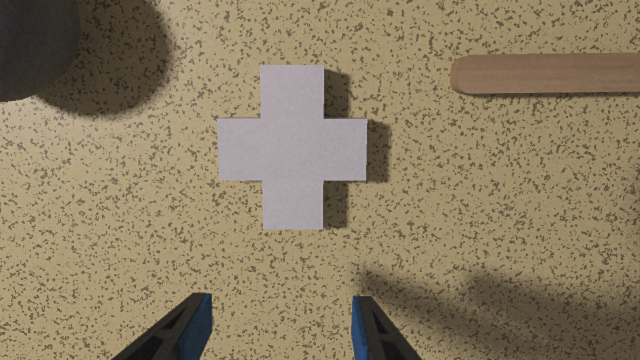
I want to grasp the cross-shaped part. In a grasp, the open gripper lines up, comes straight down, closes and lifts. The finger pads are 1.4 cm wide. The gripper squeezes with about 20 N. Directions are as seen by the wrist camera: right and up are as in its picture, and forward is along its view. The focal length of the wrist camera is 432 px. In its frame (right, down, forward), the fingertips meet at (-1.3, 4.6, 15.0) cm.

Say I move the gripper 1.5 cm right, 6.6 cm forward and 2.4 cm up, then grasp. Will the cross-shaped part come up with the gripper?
No

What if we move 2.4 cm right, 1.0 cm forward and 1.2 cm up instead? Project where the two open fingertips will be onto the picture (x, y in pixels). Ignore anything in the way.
(285, 270) and (414, 273)

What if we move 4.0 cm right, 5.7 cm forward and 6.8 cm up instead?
(326, 133) and (427, 136)
